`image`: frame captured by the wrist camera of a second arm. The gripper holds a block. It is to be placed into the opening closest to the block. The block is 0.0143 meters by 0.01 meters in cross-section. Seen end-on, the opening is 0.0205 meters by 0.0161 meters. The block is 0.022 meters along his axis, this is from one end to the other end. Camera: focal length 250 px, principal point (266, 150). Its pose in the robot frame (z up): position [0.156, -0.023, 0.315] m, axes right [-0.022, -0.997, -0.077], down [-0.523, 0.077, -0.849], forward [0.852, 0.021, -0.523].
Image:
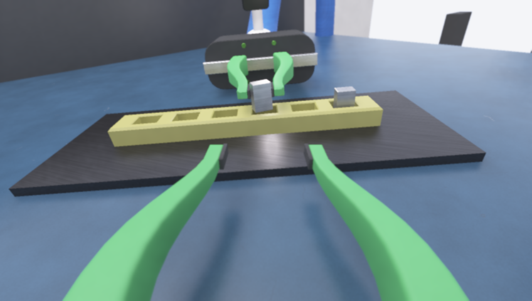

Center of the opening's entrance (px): (264, 109)
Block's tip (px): (262, 109)
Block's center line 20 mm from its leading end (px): (260, 84)
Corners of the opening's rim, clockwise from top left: (252, 107), (276, 105), (277, 112), (251, 114)
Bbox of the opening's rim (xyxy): [251, 105, 277, 114]
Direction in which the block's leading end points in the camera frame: [0.09, 0.87, 0.48]
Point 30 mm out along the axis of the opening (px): (261, 72)
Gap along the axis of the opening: 0.20 cm
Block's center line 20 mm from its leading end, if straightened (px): (260, 85)
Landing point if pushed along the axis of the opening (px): (262, 111)
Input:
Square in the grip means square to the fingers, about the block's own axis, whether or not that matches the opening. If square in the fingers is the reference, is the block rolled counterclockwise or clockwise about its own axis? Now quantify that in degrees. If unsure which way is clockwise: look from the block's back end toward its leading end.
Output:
Counterclockwise, 17 deg
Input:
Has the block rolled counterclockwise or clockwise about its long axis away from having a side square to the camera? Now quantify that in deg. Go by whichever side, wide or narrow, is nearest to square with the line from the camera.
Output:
Counterclockwise, 15 deg
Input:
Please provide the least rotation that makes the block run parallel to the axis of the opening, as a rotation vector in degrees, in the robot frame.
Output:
[1, -3, 0]
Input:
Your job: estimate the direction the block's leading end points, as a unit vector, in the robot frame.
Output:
[-0.05, -0.01, -1.00]
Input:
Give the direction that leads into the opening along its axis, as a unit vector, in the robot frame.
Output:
[0.00, 0.00, -1.00]
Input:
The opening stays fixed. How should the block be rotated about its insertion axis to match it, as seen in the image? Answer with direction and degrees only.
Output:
clockwise 17 degrees
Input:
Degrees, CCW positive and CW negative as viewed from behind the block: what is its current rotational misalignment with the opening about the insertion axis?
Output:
17°
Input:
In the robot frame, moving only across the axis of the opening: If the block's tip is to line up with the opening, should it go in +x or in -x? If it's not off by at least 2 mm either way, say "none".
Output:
+x
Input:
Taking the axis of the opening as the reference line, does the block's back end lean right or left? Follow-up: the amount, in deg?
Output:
Left, 1 deg
